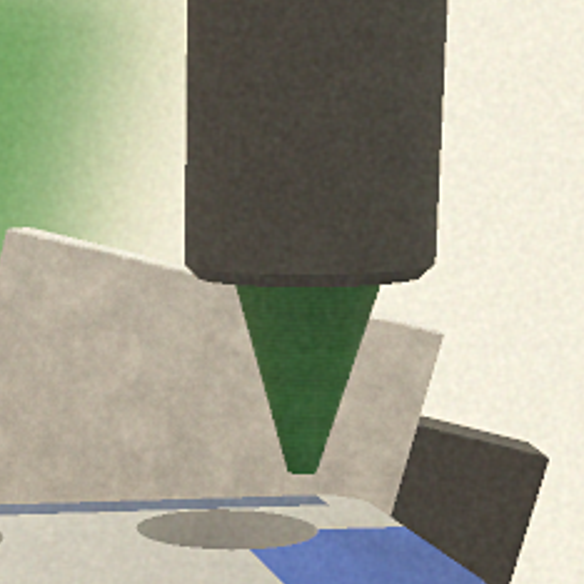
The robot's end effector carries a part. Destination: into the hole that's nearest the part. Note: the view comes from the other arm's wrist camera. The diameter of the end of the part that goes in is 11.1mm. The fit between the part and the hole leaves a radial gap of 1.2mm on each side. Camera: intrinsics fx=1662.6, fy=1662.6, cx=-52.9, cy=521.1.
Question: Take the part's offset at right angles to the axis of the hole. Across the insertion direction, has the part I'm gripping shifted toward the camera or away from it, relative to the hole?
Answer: It has shifted away from the camera.
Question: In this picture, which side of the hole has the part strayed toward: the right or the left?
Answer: It has strayed toward the right.
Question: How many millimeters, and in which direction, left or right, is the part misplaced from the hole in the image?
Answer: 5.6 mm, right
